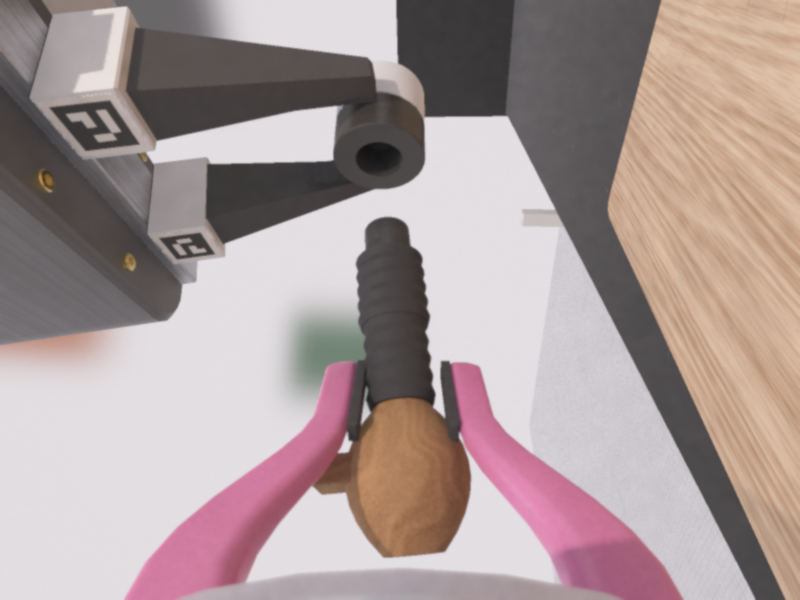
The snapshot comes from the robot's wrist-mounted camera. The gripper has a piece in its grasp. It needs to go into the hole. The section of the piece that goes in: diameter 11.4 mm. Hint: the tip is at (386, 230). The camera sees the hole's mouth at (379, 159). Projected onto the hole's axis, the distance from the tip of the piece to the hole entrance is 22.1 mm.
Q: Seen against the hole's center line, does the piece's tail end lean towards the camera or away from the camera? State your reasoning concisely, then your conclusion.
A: Tip at (386, 230)
50 mm back along its center line: (403, 428)
If it were straight, that would be at (382, 433)
The difference has a component of 3.7 px towards the camera
At about 0.96 px/mm, that's 3.7 / 0.96 = 3.9 mm
Its tail end leans asin(3.9 / 50) = 4° that way, so its tip points away from the camera
Answer: towards

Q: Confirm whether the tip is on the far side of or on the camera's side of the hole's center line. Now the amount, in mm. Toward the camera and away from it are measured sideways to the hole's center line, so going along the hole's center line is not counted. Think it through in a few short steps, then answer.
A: Tip at (386, 230), hole at (379, 159)
Gap along the axis ≈ 22.1 mm
Pushed straight in, it lands at (388, 164)
Its miss has a component of 3.7 px away from the camera
Scale that way ≈ 2.62 px/mm
Offset = 3.7 / 2.62 = 1.4 mm
Answer: 1.4 mm to the far side

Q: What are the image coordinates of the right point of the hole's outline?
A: (403, 160)

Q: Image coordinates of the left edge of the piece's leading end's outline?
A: (365, 231)

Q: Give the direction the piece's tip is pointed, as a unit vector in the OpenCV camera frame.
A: [-0.08, -0.86, 0.51]
